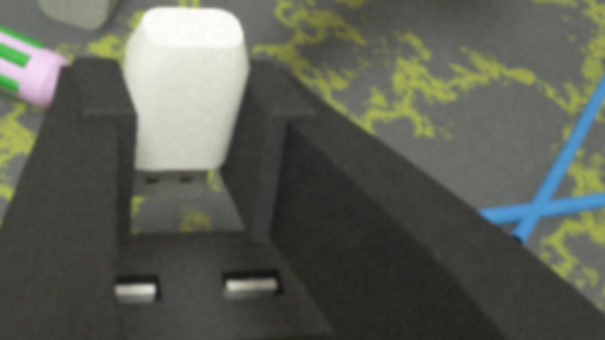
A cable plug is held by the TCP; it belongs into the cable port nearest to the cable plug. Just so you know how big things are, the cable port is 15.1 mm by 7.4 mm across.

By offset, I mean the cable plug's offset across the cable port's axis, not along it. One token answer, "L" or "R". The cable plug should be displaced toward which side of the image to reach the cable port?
L
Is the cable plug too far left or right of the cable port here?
right
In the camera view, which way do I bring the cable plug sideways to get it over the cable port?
To the left
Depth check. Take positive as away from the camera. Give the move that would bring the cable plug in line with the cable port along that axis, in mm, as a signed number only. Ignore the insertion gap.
-1.3
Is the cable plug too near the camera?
No
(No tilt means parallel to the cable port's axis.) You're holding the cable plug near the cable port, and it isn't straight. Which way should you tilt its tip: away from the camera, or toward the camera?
away
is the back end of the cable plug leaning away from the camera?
yes
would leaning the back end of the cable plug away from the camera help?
no
